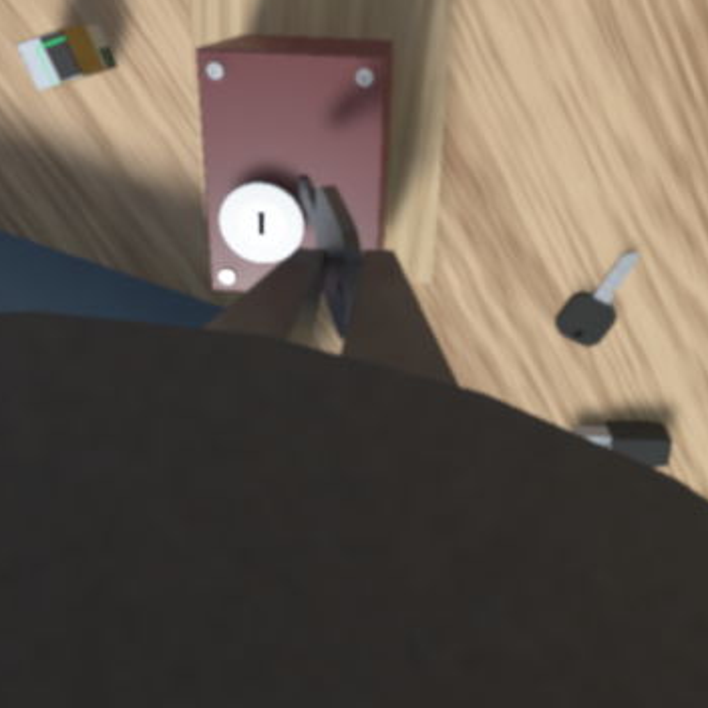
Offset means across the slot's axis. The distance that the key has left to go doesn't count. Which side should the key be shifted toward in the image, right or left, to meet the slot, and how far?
Left, 14 mm
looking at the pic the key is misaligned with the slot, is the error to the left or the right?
to the right
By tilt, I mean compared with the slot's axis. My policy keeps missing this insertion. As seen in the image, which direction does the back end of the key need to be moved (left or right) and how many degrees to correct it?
Left, 20.5 degrees
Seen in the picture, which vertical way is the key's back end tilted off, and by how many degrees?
Down, 11.6°
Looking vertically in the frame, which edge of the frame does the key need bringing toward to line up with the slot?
The bottom edge
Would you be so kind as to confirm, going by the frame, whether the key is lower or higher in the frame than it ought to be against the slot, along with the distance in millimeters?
Higher, 17 mm
